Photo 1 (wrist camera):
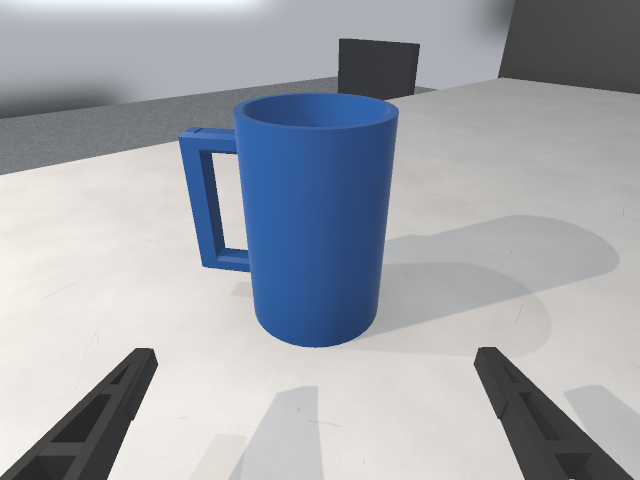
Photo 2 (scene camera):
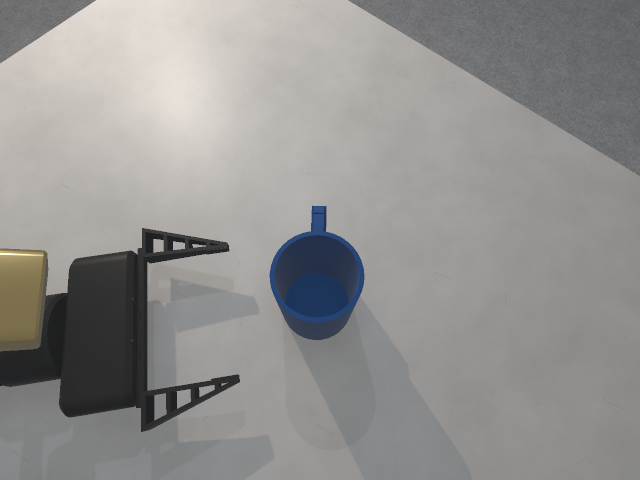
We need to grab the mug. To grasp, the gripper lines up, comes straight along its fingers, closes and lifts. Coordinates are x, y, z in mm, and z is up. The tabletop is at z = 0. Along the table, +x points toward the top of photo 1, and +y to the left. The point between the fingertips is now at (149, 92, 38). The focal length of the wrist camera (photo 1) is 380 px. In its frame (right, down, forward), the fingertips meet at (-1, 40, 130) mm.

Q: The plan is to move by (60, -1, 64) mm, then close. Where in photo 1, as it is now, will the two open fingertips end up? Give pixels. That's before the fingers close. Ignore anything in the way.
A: (179, 121) and (459, 122)

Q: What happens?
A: It's held firmly, and lifts cleanly.
